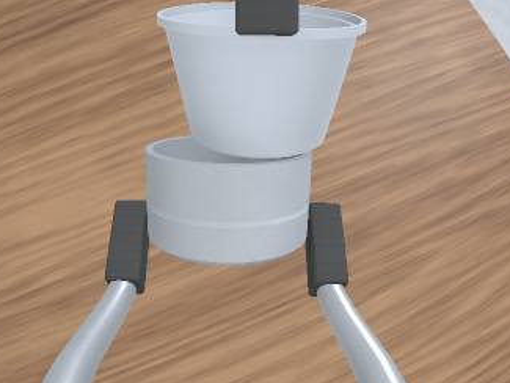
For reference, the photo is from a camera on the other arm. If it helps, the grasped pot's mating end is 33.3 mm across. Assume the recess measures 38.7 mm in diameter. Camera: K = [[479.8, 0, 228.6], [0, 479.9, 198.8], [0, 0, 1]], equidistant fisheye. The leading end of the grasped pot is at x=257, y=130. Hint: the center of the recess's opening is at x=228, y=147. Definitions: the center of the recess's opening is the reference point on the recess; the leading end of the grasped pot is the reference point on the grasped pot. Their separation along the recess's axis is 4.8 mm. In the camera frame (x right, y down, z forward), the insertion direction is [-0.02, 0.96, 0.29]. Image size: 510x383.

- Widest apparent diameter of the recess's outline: 152 px
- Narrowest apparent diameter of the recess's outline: 28 px
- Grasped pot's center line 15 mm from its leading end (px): x=259, y=72
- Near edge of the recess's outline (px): x=225, y=163
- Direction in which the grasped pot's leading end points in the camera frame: [-0.01, 0.87, 0.49]
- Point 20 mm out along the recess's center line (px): x=229, y=68
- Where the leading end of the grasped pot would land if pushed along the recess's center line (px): x=257, y=149
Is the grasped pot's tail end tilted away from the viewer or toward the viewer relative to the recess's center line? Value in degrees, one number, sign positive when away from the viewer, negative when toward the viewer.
-12.9
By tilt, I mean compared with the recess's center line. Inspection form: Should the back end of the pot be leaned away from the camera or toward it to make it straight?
The back end should be leaned 12.9° away from the camera.
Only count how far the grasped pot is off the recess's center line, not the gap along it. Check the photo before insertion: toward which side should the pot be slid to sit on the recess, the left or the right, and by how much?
The left, 7 mm
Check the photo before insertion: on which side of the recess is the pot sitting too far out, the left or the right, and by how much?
The right, 7 mm
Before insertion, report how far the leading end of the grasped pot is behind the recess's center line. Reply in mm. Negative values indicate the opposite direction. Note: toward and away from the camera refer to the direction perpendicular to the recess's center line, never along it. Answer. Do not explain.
-2
